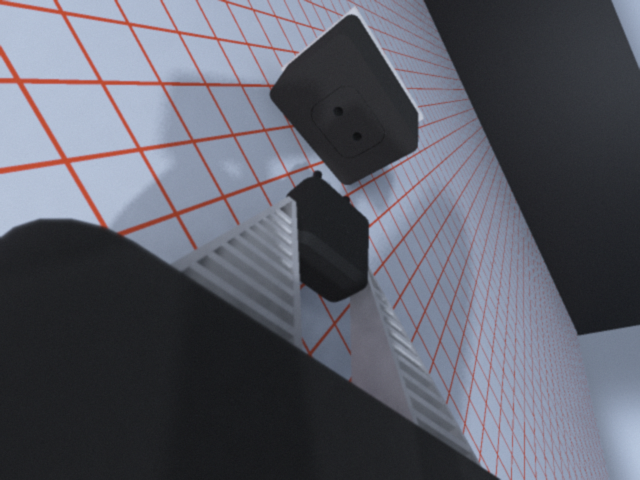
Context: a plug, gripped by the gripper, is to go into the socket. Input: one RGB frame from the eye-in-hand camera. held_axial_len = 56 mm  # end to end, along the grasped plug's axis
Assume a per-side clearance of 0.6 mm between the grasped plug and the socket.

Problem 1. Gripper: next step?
Tilt the plug's back end 4 deg left and 3 deg to the far side, pivoting on its tip. Twist it 7 deg clockwise, as seen from its back end. Move the plug 1.1 mm left and 0.5 mm to the far side. Then guide it straight in.
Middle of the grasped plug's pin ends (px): [332, 186]
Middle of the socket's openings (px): [347, 124]
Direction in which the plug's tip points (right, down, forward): [0.11, -0.67, 0.73]
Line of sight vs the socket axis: 28 deg
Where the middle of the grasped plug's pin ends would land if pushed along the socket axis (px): [349, 124]
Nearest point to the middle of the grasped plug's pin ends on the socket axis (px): [329, 186]
